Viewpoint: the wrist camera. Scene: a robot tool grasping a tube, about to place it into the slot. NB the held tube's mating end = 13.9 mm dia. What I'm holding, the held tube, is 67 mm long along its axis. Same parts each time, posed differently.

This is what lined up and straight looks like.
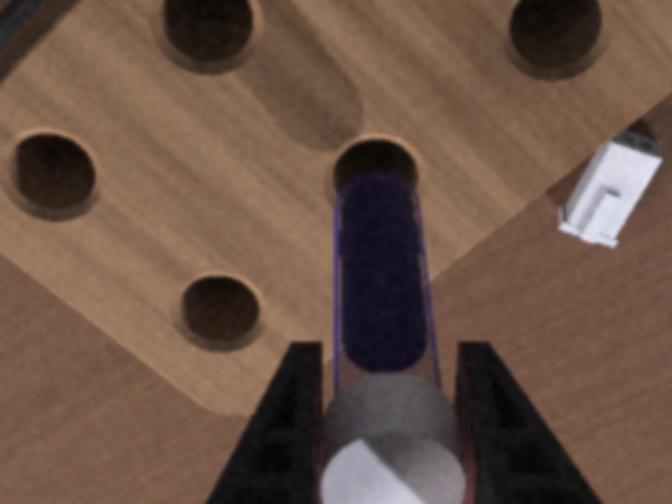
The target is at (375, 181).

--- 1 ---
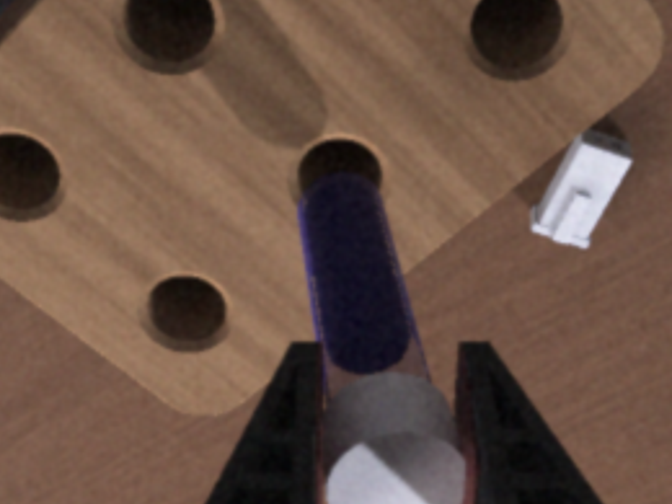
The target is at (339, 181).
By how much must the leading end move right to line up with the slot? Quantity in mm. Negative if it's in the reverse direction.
0.0
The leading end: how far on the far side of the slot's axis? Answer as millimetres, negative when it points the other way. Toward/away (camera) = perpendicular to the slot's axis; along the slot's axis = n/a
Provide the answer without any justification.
0.0
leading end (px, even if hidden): (339, 208)

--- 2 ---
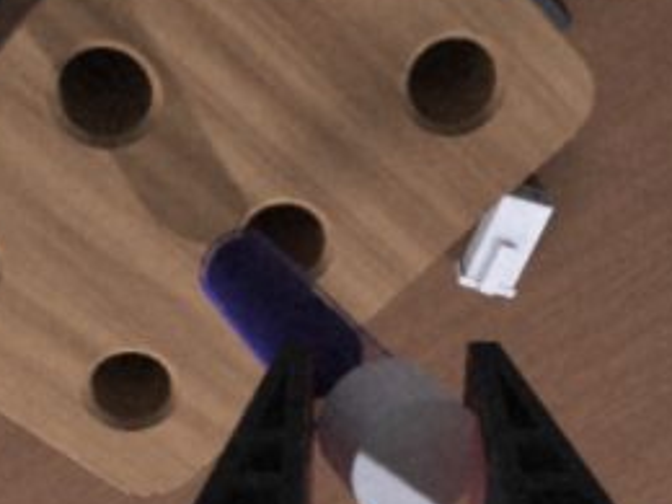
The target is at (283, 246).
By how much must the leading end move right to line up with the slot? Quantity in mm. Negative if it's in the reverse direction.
7.8
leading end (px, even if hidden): (238, 267)

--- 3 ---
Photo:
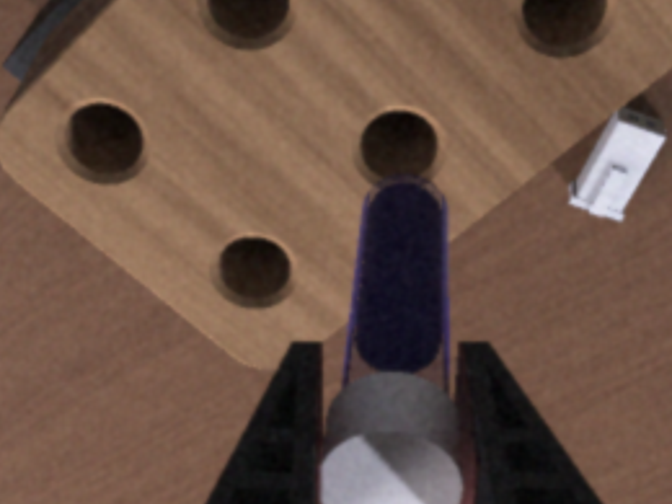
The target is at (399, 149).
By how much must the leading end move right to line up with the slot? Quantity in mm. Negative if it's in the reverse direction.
-0.4
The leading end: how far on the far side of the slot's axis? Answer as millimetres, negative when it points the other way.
-3.6
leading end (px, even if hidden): (405, 210)

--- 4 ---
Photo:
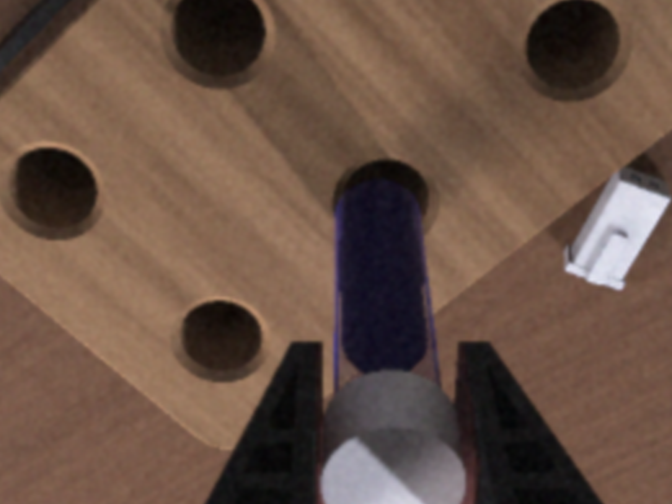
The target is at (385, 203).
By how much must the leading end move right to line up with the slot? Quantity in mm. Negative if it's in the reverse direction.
1.5
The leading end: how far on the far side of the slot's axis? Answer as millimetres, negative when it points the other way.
1.1
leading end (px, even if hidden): (377, 216)

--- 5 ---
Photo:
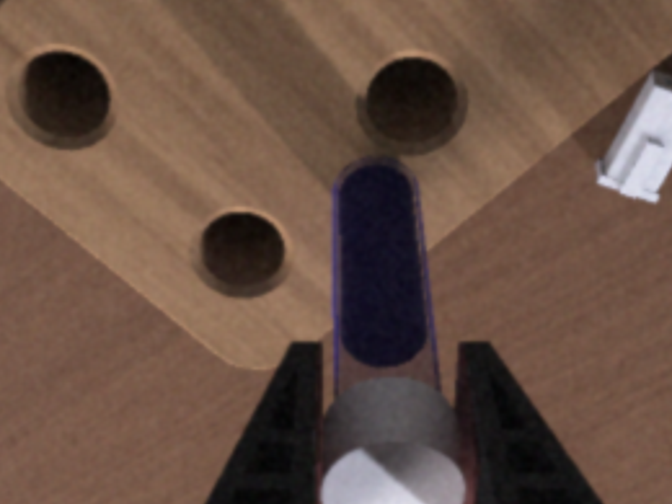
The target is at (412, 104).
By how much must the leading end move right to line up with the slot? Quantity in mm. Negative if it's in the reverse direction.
7.0
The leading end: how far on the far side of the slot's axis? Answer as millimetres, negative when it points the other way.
13.0
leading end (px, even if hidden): (375, 190)

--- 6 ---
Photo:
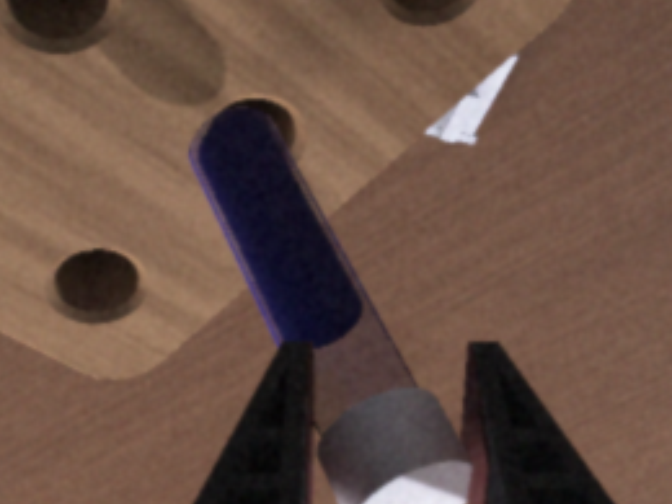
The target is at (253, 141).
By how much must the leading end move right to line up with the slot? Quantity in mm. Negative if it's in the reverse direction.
3.2
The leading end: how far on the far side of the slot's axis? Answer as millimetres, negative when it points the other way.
-6.5
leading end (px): (231, 140)

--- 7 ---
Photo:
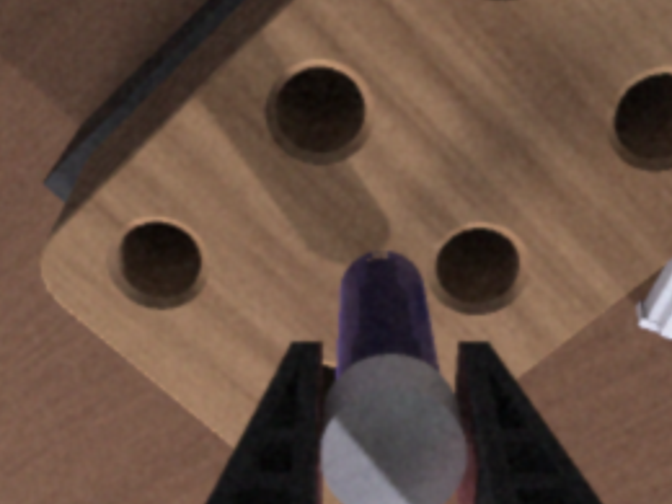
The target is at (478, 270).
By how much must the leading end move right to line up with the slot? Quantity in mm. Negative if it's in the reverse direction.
16.4
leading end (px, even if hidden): (382, 289)
